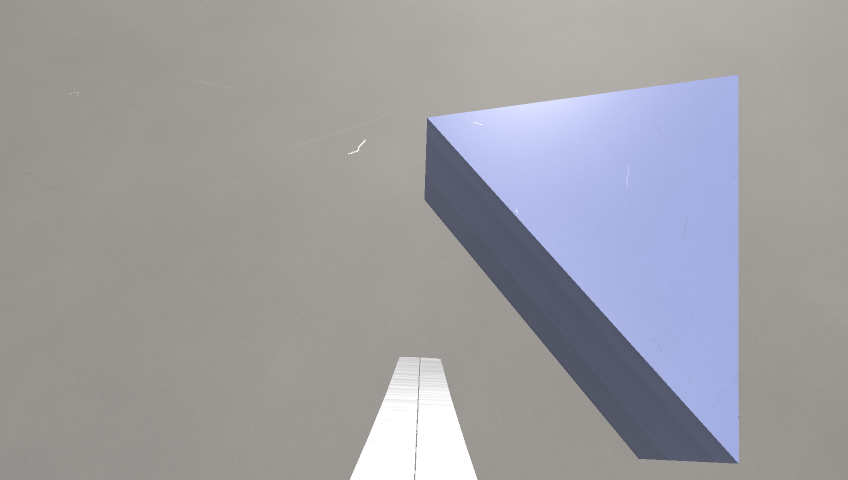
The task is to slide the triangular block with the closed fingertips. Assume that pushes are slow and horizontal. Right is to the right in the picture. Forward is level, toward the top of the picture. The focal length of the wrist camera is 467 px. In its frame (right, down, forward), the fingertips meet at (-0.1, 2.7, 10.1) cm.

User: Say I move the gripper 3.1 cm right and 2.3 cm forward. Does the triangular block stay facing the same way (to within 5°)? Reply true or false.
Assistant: true

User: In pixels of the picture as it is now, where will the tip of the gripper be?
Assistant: (552, 267)

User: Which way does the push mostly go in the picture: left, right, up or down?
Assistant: right

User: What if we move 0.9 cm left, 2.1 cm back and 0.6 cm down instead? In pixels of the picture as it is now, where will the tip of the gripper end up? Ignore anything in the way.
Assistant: (375, 474)

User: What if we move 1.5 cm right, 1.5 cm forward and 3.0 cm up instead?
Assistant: (509, 245)
